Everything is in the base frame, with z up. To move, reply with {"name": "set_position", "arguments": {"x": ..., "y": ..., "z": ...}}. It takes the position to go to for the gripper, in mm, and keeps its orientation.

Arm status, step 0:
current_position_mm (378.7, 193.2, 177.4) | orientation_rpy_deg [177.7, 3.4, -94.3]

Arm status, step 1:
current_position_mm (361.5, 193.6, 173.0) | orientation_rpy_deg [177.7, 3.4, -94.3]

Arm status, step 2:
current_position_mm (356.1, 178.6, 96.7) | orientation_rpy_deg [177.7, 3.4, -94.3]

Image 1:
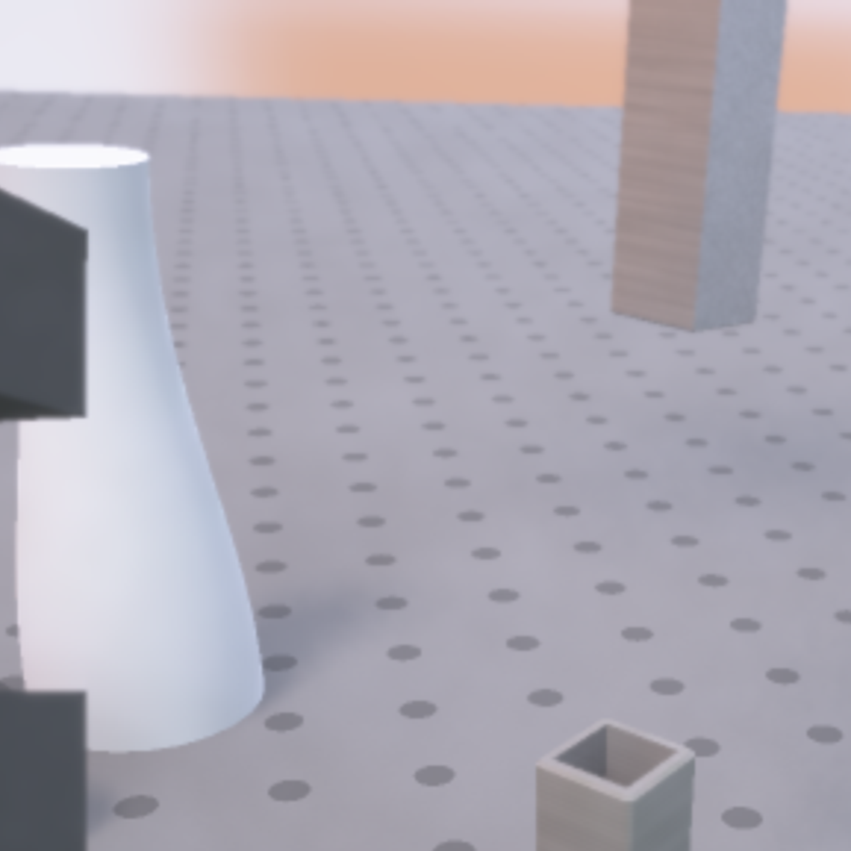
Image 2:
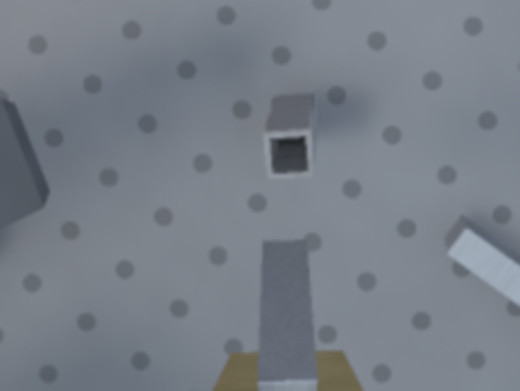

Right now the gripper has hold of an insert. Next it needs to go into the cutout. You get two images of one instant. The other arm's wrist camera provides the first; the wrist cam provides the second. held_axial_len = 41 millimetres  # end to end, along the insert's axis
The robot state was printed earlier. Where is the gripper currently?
(356.1, 178.6, 96.7)
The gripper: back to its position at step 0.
{"name": "set_position", "arguments": {"x": 378.7, "y": 193.2, "z": 177.4}}
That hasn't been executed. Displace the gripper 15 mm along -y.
{"name": "set_position", "arguments": {"x": 356.1, "y": 163.6, "z": 96.7}}
